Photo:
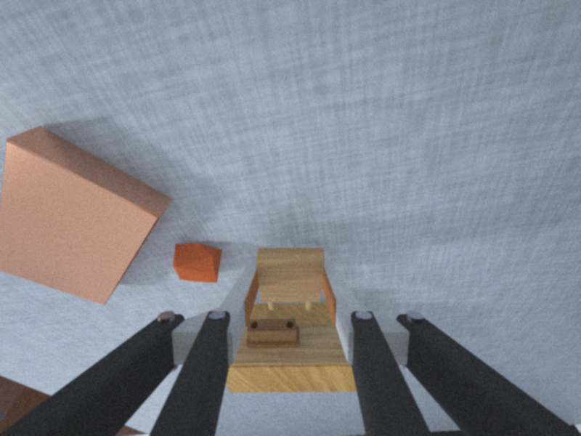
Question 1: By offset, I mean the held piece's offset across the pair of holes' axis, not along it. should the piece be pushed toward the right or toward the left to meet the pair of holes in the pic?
toward the left
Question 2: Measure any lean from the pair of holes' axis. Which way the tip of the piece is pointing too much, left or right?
It points too much to the left.
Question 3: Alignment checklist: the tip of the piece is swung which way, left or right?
left
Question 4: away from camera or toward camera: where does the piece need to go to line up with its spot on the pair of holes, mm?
toward camera, 3 mm
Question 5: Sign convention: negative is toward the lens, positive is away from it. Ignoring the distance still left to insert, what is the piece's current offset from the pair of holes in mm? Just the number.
3
